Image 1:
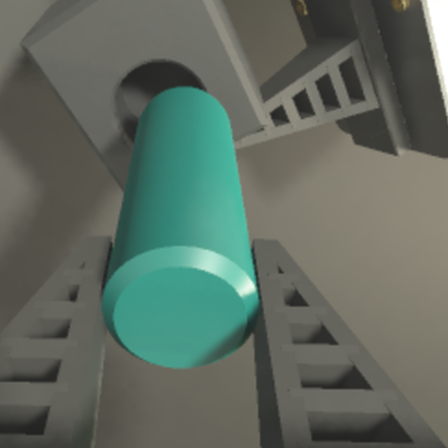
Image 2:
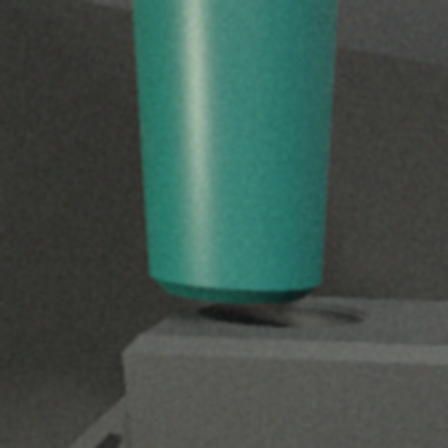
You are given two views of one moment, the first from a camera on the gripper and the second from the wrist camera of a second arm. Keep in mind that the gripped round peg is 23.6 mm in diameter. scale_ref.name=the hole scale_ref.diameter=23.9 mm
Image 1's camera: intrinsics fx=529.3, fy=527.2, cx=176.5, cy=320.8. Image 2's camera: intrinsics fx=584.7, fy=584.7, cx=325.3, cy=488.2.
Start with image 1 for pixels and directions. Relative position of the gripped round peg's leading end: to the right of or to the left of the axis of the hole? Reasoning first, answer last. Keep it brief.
Leading end at [184, 133], hole at [160, 112]
Gap along the axis ≈ 3.1 mm
Pushed straight in, it lands at [184, 128]
Its miss has a component of 24.7 px right
Scale that way ≈ 3.92 px/mm
Offset = 24.7 / 3.92 = 6.3 mm
Answer: Right
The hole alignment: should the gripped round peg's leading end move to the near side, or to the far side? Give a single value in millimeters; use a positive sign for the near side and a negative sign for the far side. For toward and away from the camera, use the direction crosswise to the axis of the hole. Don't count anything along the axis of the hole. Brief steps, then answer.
Image 1: leading end at [184, 133], hole at [160, 112]
Image 2: leading end at [237, 291], hole at [284, 312]
Let g be the gap along the axis, d the offset away from image 1's camera, and s the offset to the right in image 1
s ≈ 6.3 mm
In image 1 it looks 4.0 mm out along the axis: 0.36 g + 0.93 d - 0.06 s = 4.0
In image 2 it looks 2.6 mm out along the axis: 0.99 g + 0.09 d - 0.12 s = 2.6
Solving: g = 3.1 mm, d = 3.5 mm
Answer: 3.5
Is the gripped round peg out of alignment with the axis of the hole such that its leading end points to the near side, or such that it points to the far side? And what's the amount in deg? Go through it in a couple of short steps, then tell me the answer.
If it were straight, the gripped round peg would be seen about 23° from end-on
It's seen about 21° from end-on
Its tail end leans 23 - 21 = 2° to the near side, so its leading end points to the far side
Answer: Far side, 2°
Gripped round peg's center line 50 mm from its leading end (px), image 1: [181, 236]
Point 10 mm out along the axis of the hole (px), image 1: [158, 128]
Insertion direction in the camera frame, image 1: [0.02, -0.68, 0.74]
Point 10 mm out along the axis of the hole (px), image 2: [284, 239]
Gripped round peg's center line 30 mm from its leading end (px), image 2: [237, 28]
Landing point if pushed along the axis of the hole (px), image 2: [237, 314]
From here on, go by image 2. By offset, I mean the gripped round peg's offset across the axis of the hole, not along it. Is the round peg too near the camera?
Yes
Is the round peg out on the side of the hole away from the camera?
No
